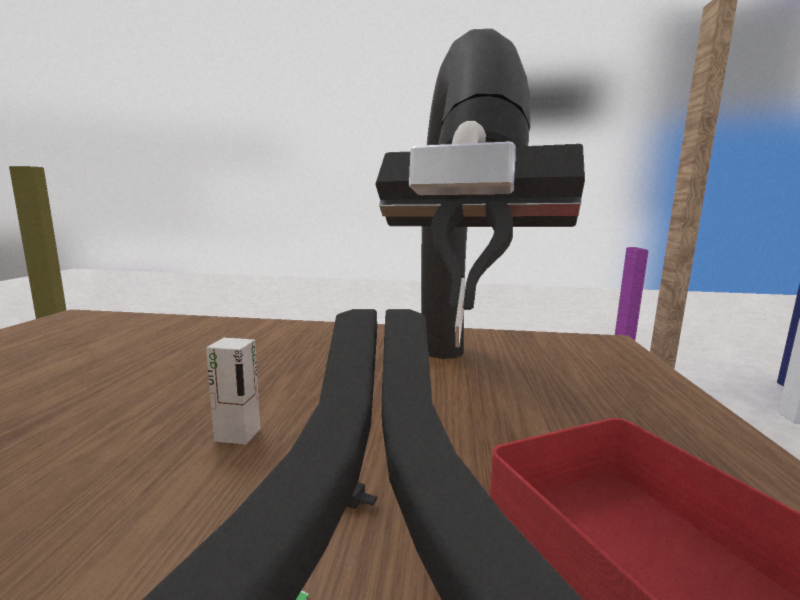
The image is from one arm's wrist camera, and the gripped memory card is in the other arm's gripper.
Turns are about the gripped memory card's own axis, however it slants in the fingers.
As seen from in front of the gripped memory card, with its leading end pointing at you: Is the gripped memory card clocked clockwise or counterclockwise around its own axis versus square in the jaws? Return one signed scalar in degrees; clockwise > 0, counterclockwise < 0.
5
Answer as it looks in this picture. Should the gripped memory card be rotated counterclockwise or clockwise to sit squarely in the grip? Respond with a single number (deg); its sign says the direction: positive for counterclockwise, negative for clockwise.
5
